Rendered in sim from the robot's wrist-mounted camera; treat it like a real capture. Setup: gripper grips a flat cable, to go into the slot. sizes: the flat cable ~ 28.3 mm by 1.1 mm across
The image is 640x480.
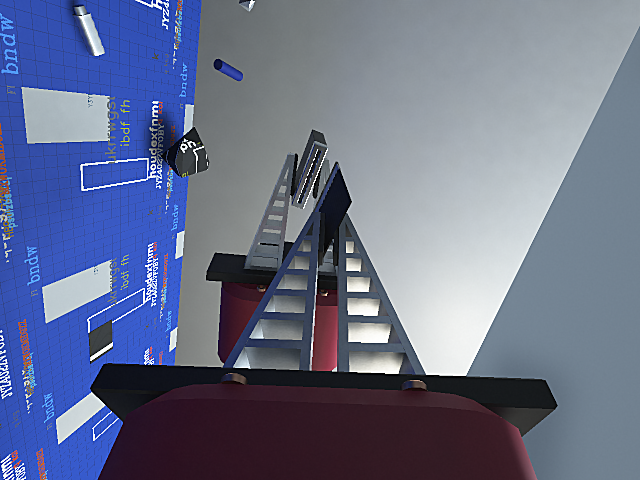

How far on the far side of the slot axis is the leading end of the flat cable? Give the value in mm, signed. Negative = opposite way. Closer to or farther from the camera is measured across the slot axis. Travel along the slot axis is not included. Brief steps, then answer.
Tip at (324, 189), slot at (308, 178)
Gap along the axis ≈ 11.6 mm
Pushed straight in, it lands at (322, 180)
Its miss has a component of 4.4 px away from the camera
Scale that way ≈ 1.93 px/mm
Offset = 4.4 / 1.93 = 2.3 mm
Answer: 2.3
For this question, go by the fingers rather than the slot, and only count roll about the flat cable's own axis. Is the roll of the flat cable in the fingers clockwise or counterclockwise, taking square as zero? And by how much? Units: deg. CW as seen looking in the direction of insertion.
22° clockwise
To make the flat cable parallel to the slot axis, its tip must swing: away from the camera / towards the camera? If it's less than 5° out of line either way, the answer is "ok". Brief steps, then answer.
Tip at (324, 189)
30 mm back along its center line: (329, 217)
If it were straight, that would be at (329, 217)
The difference has a component of 0.0 px away from the camera
At about 2.32 px/mm, that's 0.0 / 2.32 = 0.0 mm
Its rear end leans asin(0.0 / 30) = 0° that way
Answer: ok
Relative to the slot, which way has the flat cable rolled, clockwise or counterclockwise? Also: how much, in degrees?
2° clockwise
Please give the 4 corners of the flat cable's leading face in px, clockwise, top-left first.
(335, 161), (337, 162), (313, 214), (311, 214)
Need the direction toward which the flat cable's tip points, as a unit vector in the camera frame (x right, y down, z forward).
[-0.08, -0.48, 0.87]
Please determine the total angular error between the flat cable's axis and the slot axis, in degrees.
0
